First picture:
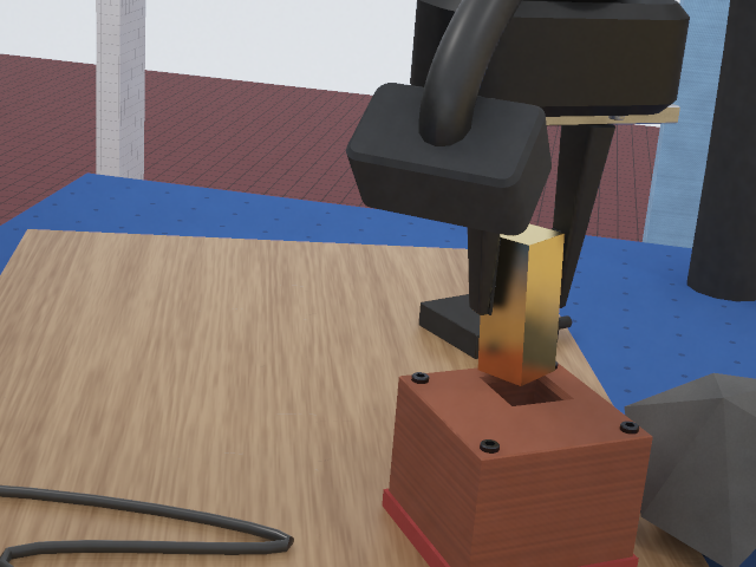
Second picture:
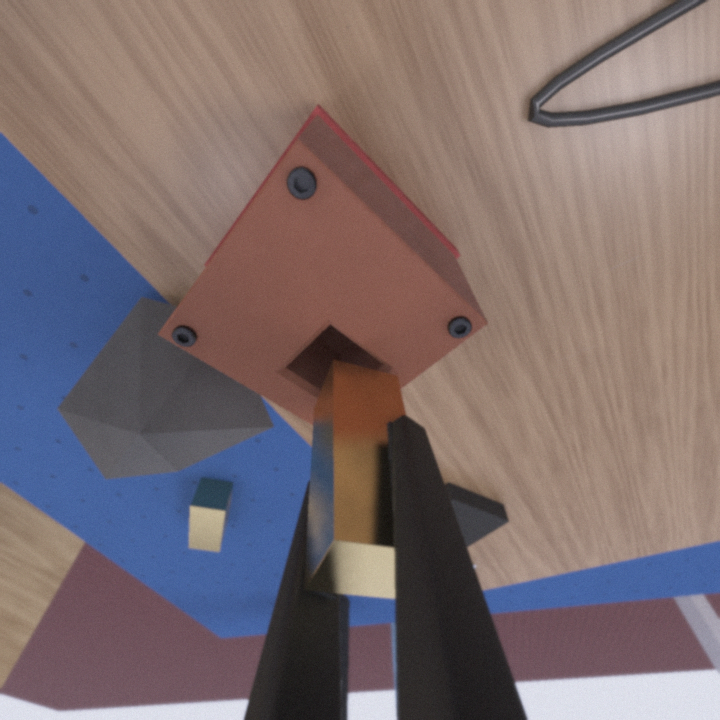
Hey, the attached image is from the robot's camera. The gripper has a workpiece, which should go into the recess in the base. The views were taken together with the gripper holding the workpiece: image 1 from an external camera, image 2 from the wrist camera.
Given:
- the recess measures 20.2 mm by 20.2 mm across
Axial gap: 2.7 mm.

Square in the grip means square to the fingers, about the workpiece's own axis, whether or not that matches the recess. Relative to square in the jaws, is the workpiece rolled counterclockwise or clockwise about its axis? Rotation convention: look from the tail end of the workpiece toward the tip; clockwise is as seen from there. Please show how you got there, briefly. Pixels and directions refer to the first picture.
Across its tip, its midline runs from [495, 362] to [538, 378]
Square in the fingers, that would run from [503, 360] to [530, 380]
So it's rolled about 23° counterclockwise
Final answer: Counterclockwise
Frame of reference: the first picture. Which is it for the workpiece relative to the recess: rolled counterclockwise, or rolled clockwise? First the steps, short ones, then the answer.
Across its tip, its midline runs from [495, 362] to [538, 378]
Matched to the recess, that would run from [503, 360] to [529, 380]
So it's rolled about 23° counterclockwise
Final answer: Counterclockwise
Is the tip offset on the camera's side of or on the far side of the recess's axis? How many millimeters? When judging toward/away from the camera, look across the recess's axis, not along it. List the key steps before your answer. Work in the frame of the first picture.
The first picture: tip at [516, 370], recess at [526, 387]
The second picture: tip at [354, 392], recess at [334, 370]
Let g be the gap along the axis, d the offset away from the first picture's camera, and s the offset to the right in the first picture
s ≈ -4.0 mm
In the first picture it looks 5.6 mm out along the axis: 0.91 g + 0.41 d = 5.6
In the second picture it looks 6.0 mm out along the axis: 0.64 g + 0.72 d + 0.28 s = 6.0
Solving: g = 2.8 mm, d = 7.4 mm
Final answer: Far side, 7.4 mm
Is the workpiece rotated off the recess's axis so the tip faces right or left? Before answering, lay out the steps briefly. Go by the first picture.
Tip at [516, 370]
50 mm back along its center line: [524, 233]
If it were straight, that would be at [533, 234]
The difference has a component of 9.2 px left
At about 3.01 px/mm, that's 9.2 / 3.01 = 3.1 mm
Its tail end leans asin(3.1 / 50) = 4° that way, so its tip points right
Final answer: Right
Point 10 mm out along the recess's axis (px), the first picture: [529, 361]
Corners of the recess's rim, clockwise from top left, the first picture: [486, 378], [537, 373], [566, 397], [514, 403]
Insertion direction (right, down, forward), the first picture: [-0.08, 0.94, 0.34]
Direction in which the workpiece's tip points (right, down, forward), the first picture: [-0.01, 0.94, 0.34]
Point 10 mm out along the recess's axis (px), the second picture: [332, 393]
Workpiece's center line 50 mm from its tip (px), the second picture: [367, 571]
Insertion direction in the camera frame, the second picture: [0.00, -0.62, 0.79]
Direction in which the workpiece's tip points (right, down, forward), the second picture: [-0.06, -0.60, 0.80]
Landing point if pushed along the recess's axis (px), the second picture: [354, 386]
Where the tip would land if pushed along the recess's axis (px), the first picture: [515, 377]
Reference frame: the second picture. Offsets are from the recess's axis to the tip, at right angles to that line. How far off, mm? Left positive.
-6.2 mm
